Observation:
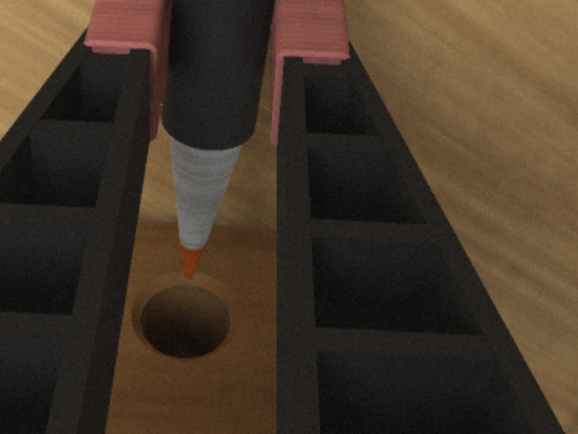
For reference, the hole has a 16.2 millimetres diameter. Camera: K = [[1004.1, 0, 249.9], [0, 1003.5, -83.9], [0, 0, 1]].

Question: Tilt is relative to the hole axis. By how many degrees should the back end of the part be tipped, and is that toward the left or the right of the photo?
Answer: 3°, toward the left.

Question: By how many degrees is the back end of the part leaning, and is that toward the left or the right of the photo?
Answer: 3°, toward the right.

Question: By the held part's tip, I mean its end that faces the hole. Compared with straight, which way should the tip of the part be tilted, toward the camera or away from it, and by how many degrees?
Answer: Away from the camera, 2°

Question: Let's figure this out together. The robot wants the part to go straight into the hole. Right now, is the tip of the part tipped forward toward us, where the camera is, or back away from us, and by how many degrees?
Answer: Forward toward us, 2 degrees.

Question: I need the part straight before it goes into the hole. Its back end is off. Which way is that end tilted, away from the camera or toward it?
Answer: Away from the camera.
